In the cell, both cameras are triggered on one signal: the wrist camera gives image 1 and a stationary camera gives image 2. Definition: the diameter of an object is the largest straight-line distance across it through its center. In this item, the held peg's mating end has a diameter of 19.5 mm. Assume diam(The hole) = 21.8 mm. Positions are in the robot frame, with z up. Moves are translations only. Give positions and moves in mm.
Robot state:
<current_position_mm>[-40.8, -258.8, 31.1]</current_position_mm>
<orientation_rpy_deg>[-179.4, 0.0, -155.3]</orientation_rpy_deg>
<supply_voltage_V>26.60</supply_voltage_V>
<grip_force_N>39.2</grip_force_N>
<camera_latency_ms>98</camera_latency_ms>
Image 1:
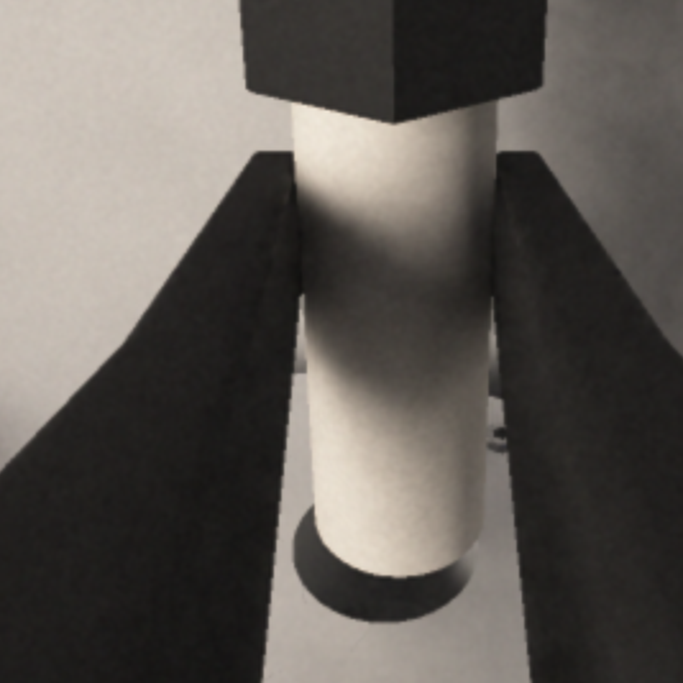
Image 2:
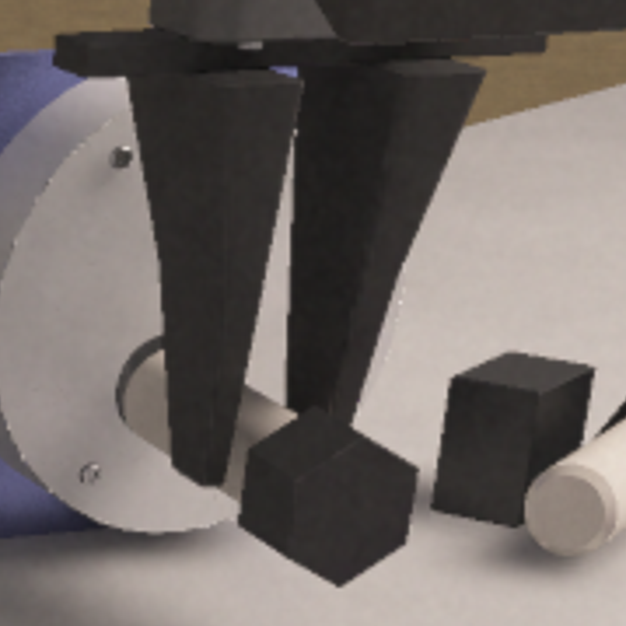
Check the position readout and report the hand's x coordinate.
-40.8 mm

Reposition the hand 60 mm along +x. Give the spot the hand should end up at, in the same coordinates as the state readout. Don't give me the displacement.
[19.2, -258.8, 31.1]
